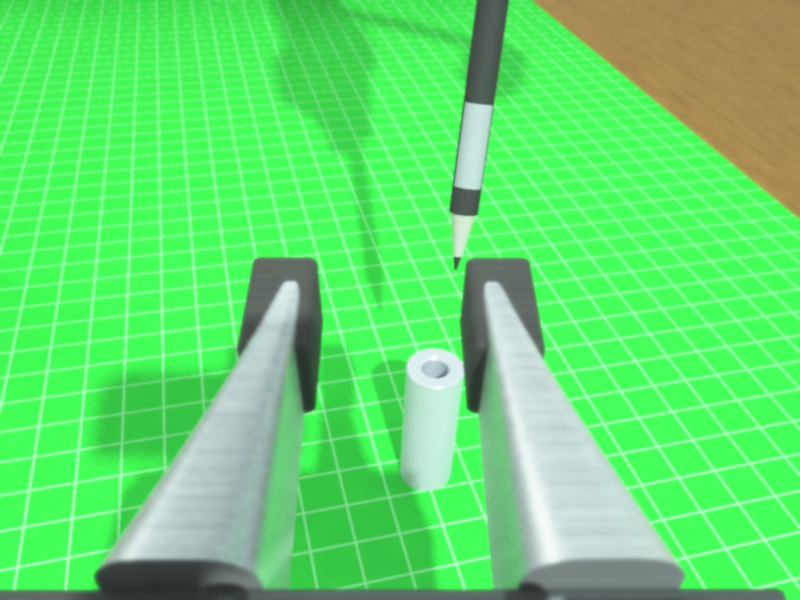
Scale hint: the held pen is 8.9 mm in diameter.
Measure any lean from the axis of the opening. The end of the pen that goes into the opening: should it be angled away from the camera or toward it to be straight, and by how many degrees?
Away from the camera, 20°

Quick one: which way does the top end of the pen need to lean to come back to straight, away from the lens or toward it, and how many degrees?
Toward the lens, 20°

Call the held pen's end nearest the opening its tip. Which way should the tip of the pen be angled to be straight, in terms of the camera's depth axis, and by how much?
Away from the camera, 20°

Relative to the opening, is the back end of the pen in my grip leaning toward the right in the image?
Yes

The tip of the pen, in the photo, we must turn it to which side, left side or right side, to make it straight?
right

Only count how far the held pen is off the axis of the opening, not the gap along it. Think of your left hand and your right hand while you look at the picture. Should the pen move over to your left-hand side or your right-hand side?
It should move over to the left-hand side.

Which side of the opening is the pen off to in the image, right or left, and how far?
Right, 3.4 mm
